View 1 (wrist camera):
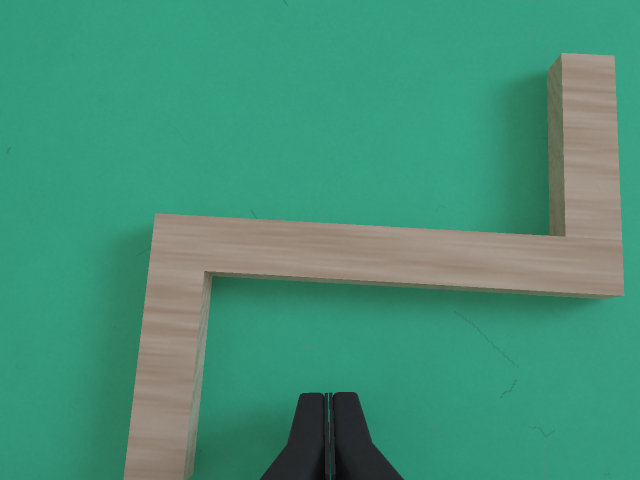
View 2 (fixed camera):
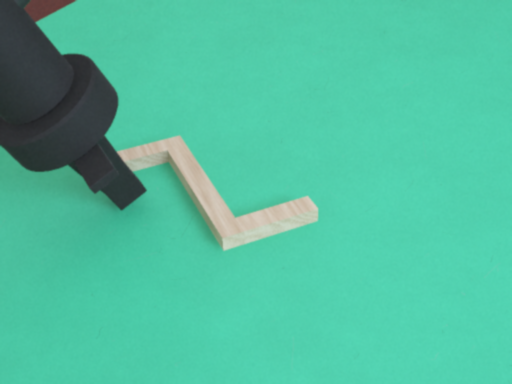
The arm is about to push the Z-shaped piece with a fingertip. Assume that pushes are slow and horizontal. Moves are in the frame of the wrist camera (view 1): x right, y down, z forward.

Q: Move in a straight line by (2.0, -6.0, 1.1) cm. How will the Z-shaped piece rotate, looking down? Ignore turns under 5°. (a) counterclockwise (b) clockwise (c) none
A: c
